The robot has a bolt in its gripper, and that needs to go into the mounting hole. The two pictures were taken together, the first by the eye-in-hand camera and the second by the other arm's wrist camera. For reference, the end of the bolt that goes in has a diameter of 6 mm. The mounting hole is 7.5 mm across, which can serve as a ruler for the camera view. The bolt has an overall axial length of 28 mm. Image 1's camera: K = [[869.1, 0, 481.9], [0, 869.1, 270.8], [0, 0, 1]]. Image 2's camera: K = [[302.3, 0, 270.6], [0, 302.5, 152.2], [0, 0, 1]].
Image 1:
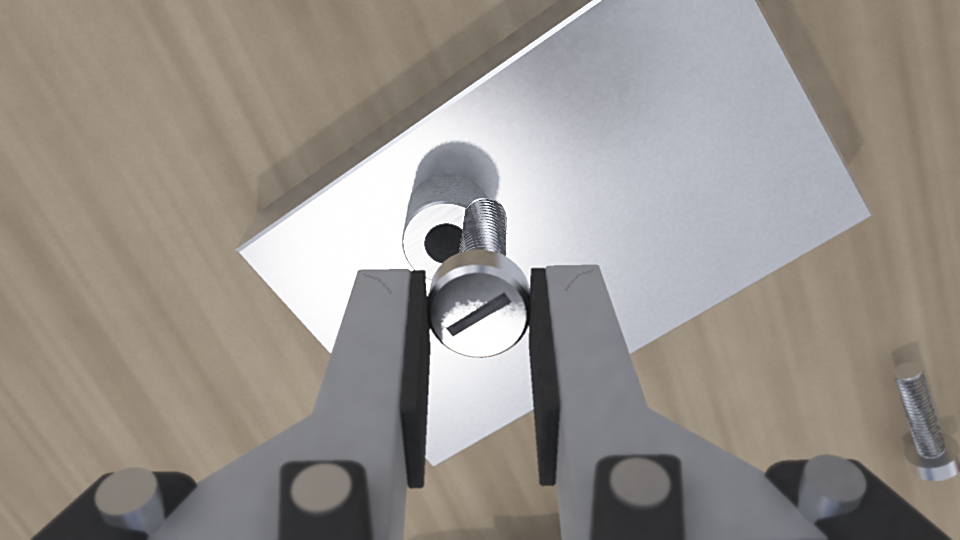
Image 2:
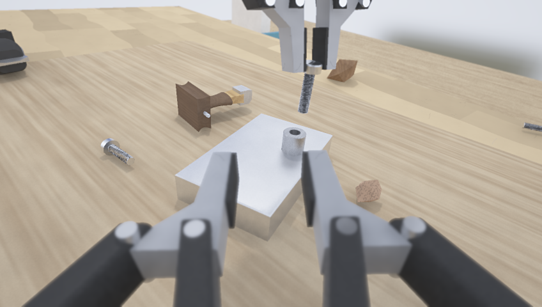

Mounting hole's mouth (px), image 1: [446, 243]
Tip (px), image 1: [485, 216]
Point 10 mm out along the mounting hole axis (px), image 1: [444, 270]
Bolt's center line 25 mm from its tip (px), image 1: [479, 303]
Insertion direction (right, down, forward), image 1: [-0.01, -0.44, 0.90]
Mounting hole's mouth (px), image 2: [294, 132]
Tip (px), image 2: [302, 111]
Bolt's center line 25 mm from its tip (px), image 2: [310, 67]
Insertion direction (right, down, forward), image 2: [-0.08, 0.84, 0.54]
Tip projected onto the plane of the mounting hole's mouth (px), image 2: [297, 144]
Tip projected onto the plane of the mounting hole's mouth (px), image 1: [483, 164]

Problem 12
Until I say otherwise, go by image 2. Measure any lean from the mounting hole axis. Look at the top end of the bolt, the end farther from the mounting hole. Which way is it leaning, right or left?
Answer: Right

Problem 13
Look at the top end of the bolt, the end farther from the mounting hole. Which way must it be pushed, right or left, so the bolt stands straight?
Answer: Left

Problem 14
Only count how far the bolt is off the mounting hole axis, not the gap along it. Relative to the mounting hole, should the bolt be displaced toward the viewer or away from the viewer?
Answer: Away from the viewer

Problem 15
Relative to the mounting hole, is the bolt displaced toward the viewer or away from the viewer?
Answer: Toward the viewer

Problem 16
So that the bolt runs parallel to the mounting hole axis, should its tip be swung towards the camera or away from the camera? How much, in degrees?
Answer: Away, 1 deg

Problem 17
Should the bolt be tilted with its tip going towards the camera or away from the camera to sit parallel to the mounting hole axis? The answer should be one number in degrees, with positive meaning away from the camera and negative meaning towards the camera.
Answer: +1
